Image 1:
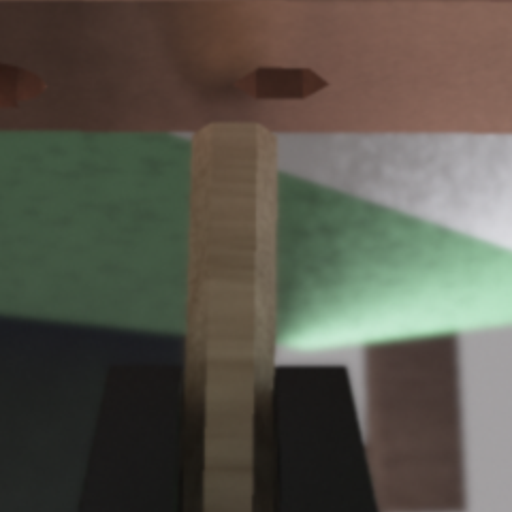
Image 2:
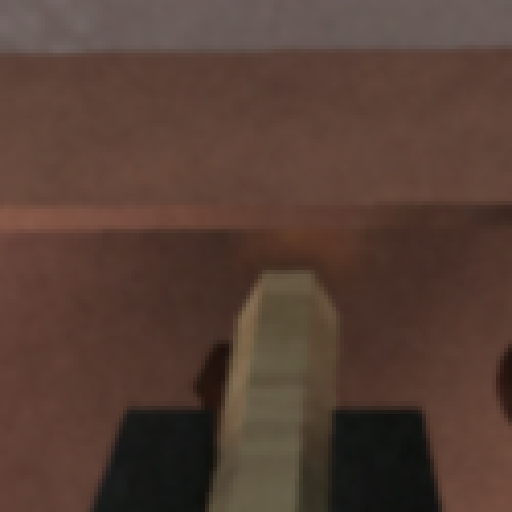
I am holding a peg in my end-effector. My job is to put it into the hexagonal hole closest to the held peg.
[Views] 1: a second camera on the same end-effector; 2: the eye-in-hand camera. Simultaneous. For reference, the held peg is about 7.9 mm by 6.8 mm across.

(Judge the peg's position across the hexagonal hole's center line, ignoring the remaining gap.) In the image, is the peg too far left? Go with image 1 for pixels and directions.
Yes
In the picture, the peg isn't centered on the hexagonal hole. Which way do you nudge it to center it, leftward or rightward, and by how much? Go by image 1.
Rightward, 4 mm
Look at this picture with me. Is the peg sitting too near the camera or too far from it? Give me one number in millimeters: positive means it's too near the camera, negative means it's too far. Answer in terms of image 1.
-7 mm
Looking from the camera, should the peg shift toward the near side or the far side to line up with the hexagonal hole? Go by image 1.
Near side
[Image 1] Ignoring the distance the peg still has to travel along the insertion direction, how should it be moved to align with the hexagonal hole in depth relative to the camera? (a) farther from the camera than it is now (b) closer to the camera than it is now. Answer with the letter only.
b
